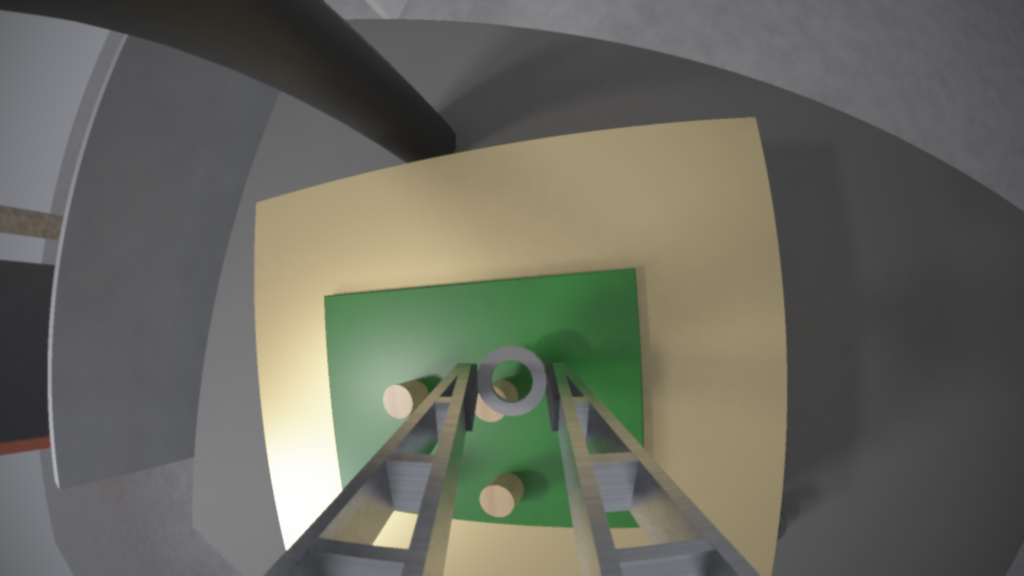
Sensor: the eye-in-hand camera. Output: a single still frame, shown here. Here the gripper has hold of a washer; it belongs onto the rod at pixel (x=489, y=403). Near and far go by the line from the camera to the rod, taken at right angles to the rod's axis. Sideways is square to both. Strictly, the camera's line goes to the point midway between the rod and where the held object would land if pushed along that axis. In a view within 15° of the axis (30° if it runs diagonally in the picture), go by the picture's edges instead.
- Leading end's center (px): [512, 379]
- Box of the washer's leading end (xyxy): [479, 345, 547, 413]
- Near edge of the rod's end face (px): [504, 395]
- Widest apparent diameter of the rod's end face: 37 px
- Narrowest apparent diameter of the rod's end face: 34 px
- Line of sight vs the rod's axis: 22.5 degrees
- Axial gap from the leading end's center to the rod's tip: 3 mm
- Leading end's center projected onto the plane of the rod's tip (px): [515, 378]
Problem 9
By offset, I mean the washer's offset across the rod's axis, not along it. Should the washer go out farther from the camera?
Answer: Yes
